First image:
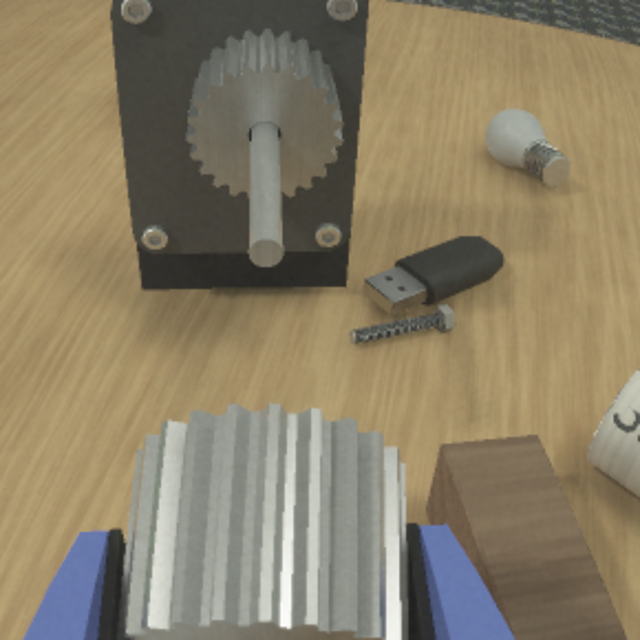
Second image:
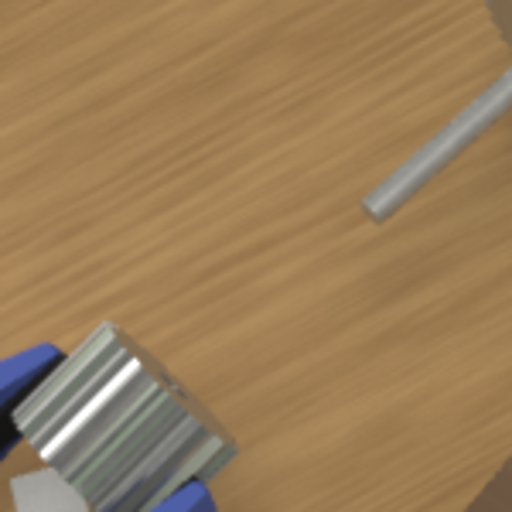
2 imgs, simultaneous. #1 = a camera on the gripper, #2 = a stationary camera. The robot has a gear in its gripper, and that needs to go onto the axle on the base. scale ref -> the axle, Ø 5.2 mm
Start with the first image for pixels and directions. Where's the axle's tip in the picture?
(266, 253)

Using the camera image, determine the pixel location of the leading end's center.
(270, 470)

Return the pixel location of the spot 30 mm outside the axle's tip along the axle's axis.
(268, 390)

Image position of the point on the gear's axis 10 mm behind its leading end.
(266, 555)

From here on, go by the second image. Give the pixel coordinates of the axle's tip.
(370, 214)

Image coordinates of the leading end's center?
(173, 386)

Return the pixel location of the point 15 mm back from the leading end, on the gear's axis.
(108, 451)

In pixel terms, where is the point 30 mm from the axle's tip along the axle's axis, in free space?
(236, 333)

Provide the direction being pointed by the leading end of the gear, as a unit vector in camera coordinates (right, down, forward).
[0.71, -0.70, -0.02]

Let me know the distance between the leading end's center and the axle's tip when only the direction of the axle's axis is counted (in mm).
43.6

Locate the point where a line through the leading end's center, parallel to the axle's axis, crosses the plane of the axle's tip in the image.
(369, 211)

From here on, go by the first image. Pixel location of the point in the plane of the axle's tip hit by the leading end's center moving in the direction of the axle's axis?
(266, 249)

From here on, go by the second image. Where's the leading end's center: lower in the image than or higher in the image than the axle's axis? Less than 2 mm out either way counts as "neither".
neither

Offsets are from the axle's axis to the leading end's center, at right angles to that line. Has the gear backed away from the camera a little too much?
No

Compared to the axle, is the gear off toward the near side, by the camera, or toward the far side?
Toward the near side, 0.7 mm.

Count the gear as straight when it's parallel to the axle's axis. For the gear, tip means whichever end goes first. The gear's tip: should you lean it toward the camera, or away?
away

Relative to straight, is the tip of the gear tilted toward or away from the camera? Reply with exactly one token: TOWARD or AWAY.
TOWARD

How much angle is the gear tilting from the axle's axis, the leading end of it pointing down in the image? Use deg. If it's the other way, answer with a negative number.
-3.3

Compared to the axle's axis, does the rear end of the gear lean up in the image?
No
